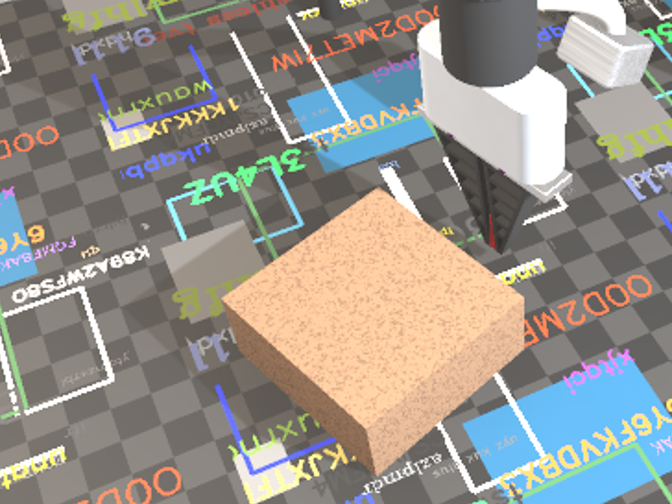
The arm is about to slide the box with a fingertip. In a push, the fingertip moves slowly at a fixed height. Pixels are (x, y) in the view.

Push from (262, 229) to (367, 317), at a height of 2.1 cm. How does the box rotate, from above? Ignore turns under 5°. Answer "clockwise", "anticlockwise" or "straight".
straight
